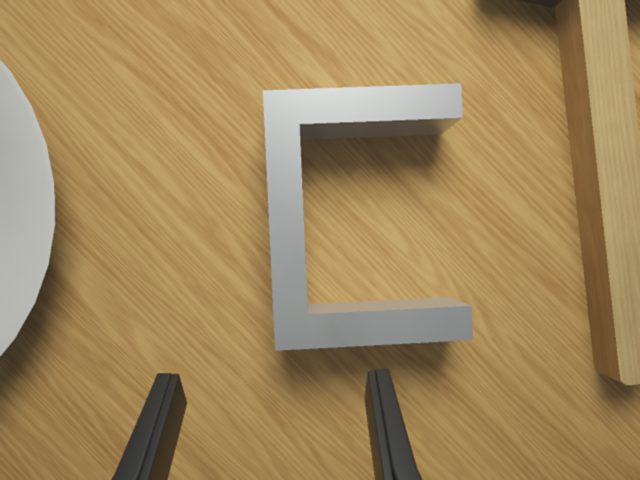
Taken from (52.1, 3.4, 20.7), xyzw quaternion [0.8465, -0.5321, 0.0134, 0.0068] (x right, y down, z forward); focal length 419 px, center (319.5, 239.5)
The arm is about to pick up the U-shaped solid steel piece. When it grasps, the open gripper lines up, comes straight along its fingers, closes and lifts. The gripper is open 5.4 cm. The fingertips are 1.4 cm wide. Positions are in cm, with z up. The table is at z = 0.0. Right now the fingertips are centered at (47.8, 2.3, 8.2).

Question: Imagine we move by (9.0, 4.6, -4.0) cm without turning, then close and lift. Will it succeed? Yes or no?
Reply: No
